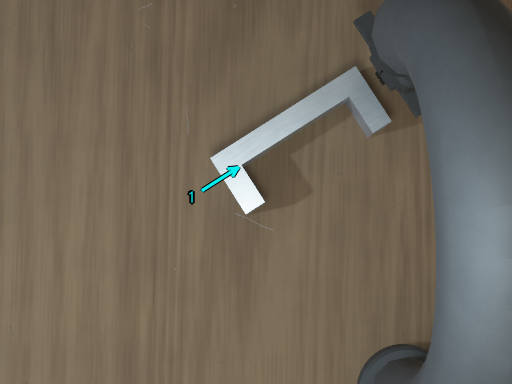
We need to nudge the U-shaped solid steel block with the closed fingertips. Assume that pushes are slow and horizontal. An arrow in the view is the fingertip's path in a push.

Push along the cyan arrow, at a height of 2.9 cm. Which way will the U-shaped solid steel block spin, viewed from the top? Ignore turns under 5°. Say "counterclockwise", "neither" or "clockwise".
neither
